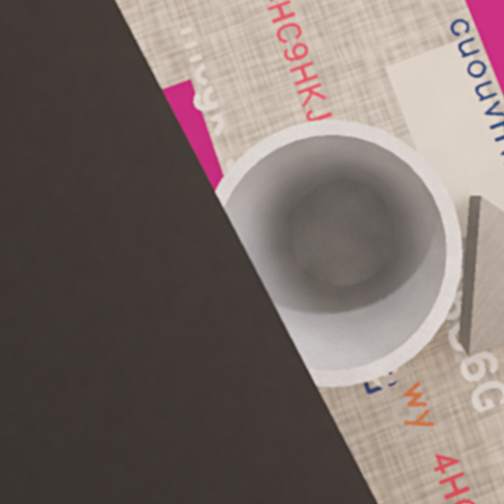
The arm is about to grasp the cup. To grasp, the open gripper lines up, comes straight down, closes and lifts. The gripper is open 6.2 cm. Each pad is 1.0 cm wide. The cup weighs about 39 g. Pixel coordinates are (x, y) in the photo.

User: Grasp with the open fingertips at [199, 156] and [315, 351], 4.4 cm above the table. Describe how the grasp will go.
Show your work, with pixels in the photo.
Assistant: Way in: a finger hits the cup at [327, 377].
Answer: A finger hits the cup on the way in.
